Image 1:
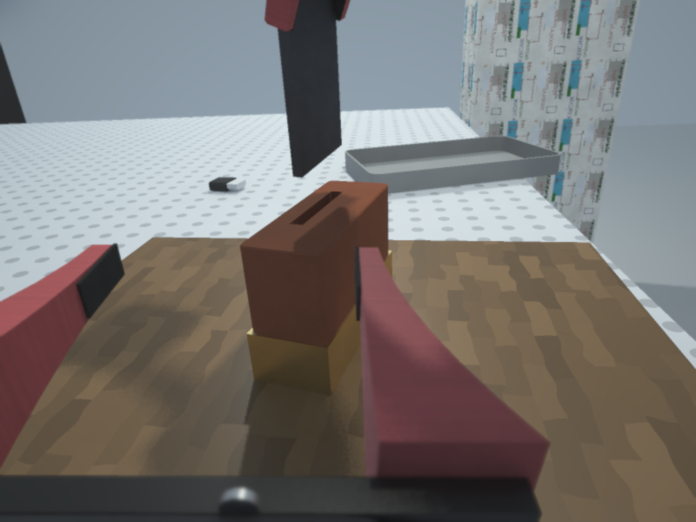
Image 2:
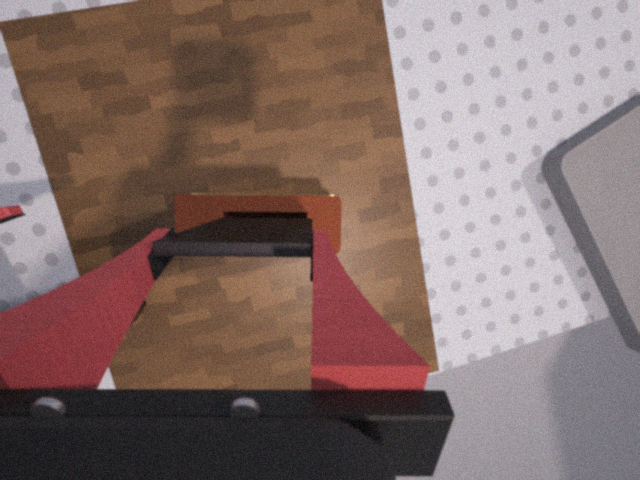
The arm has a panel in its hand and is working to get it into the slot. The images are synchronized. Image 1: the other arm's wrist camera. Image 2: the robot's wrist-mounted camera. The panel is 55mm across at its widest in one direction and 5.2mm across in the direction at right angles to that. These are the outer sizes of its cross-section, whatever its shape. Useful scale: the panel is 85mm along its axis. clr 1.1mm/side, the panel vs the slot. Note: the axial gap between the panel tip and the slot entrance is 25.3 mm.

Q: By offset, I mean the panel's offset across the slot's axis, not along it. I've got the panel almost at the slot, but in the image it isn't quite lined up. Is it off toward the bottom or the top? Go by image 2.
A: bottom

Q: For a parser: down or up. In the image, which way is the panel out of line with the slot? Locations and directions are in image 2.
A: down

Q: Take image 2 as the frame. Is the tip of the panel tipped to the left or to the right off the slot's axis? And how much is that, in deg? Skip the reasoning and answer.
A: 5° right

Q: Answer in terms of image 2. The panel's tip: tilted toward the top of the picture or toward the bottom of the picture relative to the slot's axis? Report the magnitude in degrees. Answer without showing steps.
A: 2° up

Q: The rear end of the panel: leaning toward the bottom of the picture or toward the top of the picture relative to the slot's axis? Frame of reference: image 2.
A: Down
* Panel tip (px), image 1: [319, 159]
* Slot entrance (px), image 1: [318, 206]
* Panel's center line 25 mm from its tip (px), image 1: [316, 111]
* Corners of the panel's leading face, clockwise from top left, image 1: [292, 177], [333, 144], [342, 145], [302, 178]
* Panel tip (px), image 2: [267, 222]
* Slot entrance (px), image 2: [265, 217]
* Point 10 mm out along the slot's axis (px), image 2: [264, 218]
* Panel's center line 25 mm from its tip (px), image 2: [260, 227]
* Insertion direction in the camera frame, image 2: [-0.10, -0.13, 0.99]
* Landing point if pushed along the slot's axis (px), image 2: [269, 219]
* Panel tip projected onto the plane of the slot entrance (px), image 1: [322, 205]
